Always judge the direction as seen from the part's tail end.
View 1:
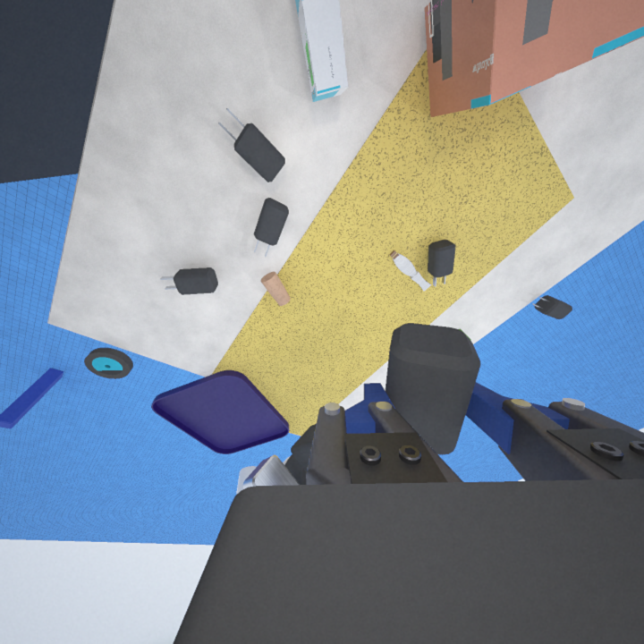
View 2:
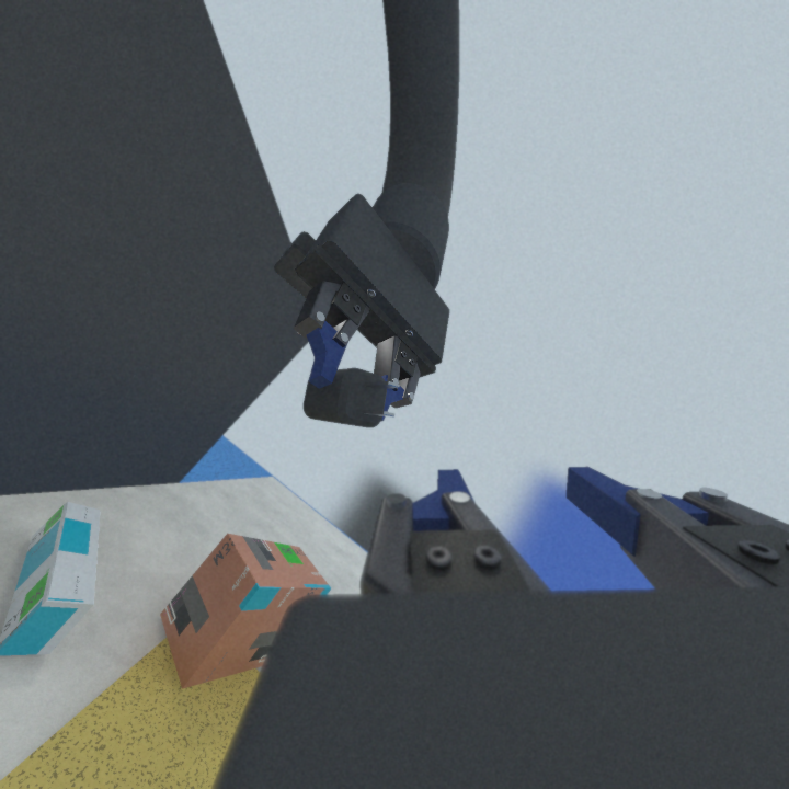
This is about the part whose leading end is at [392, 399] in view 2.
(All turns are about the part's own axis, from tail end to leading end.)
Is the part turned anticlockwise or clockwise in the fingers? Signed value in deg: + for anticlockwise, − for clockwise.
-20
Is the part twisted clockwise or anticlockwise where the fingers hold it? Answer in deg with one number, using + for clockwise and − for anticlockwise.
20
